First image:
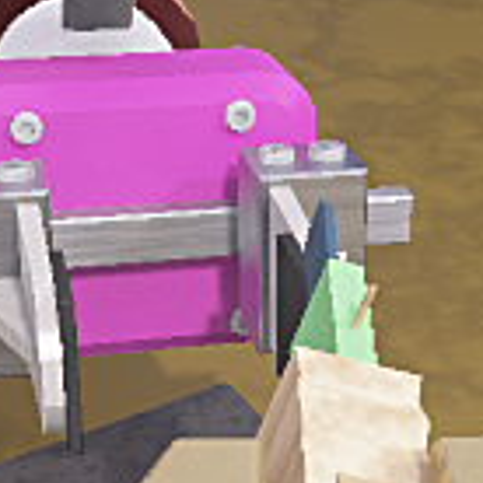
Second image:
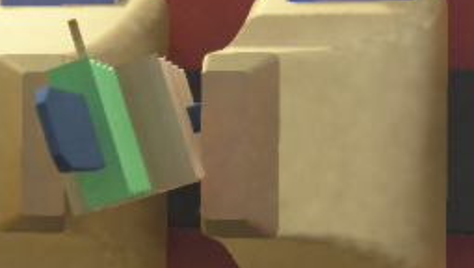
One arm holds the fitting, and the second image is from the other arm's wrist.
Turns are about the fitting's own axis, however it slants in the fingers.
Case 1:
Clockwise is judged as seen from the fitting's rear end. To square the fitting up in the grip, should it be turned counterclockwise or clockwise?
Counterclockwise
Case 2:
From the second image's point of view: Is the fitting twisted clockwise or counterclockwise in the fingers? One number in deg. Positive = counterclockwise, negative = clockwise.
+18
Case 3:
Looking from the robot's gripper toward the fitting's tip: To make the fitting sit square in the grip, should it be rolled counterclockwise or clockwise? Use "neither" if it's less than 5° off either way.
Counterclockwise
